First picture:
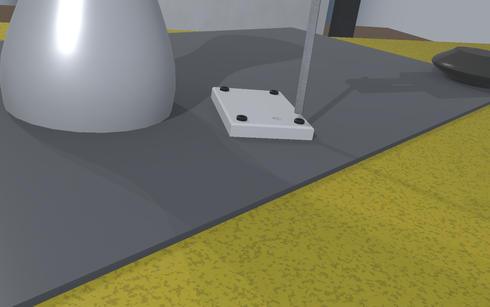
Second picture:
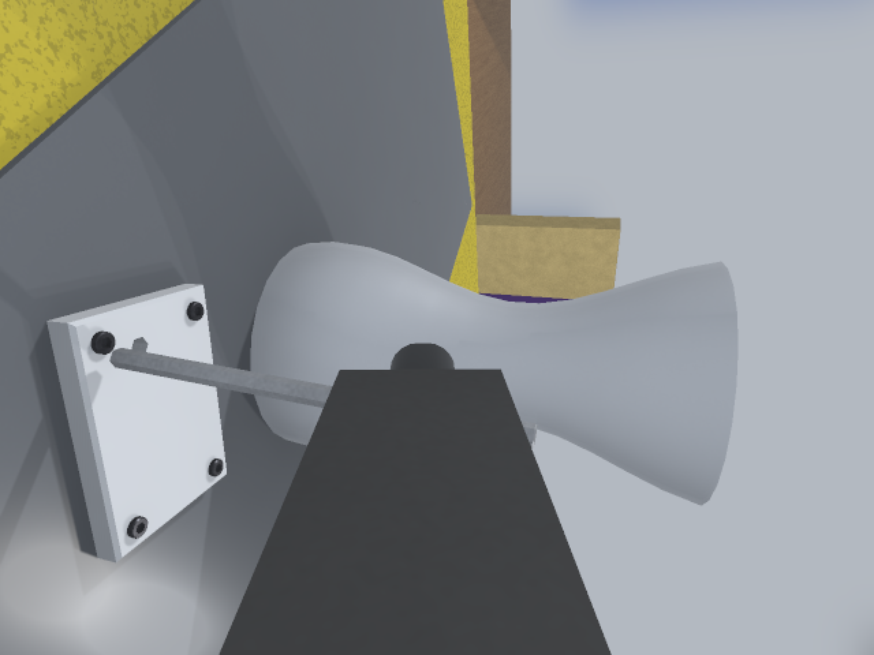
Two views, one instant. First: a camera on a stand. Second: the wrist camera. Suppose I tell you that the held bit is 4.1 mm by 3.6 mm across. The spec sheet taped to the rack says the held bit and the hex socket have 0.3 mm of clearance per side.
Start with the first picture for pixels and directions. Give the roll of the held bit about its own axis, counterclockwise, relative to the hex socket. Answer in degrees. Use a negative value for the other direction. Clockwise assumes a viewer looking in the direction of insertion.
0
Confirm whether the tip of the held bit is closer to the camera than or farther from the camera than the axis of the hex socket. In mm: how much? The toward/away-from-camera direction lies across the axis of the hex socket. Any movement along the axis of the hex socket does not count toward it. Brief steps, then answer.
The first picture: tip at [298, 113], hex socket at [277, 118]
The second picture: tip at [117, 357], hex socket at [139, 347]
Let g be the gap along the axis, d the offset away from the first picture's camera, and s the offset to the right in the first picture
s ≈ 8.8 mm
In the first picture it looks 3.8 mm out along the axis: 0.95 g + 0.31 d - 0.01 s = 3.8
In the second picture it looks 2.6 mm across the axis (down is positive): 1.0 d + 0.05 s = 2.6
Solving: g = 3.4 mm, d = 2.2 mm
So: farther, 2.2 mm
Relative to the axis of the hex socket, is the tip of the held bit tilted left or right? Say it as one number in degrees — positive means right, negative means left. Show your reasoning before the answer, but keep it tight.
Tip at [298, 113]
30 mm back along its center line: [308, 46]
If it were straight, that would be at [310, 47]
The difference has a component of 1.4 px left
At about 2.34 px/mm, that's 1.4 / 2.34 = 0.6 mm
Its tail end leans asin(0.6 / 30) = 1° that way, so its tip points right
So: 1
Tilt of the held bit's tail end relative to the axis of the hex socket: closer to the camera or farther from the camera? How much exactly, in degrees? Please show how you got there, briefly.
If it were straight, the held bit would be seen about 73° from end-on
It's seen about 76° from end-on
Its tail end leans 76 - 73 = 3° farther from the camera, so its tip points closer to the camera
So: farther, 3°
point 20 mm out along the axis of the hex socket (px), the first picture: [284, 75]
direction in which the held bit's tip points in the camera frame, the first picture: [-0.12, 0.94, 0.33]
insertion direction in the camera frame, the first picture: [-0.13, 0.92, 0.38]
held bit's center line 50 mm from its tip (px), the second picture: [343, 400]
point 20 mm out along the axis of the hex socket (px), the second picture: [217, 355]
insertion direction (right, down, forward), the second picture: [-0.96, -0.09, 0.27]
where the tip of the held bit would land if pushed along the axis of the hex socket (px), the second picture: [103, 355]
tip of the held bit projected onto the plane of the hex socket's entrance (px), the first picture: [297, 120]
